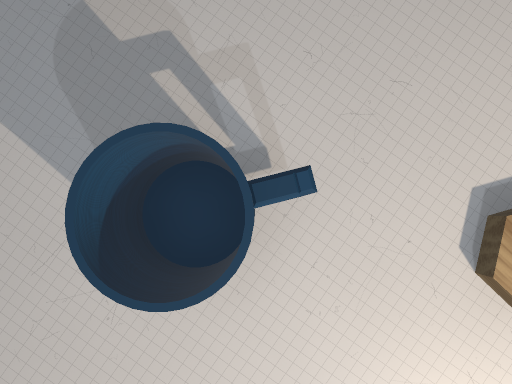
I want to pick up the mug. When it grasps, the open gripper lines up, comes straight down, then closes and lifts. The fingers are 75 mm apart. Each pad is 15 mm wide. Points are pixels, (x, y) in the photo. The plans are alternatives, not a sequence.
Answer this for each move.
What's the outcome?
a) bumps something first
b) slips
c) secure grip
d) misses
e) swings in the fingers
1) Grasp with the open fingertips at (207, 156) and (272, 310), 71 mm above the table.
a
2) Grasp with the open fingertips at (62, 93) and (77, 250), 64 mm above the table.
d
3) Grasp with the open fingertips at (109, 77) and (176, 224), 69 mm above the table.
c
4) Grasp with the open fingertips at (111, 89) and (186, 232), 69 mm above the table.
c
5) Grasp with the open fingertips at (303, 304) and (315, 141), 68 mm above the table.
c
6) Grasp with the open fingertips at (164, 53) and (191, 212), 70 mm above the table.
c
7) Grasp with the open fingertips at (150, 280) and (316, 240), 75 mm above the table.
a
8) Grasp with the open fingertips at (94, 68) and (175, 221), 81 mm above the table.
c
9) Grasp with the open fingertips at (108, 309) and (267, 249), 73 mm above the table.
b
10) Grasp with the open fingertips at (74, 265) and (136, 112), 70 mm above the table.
b
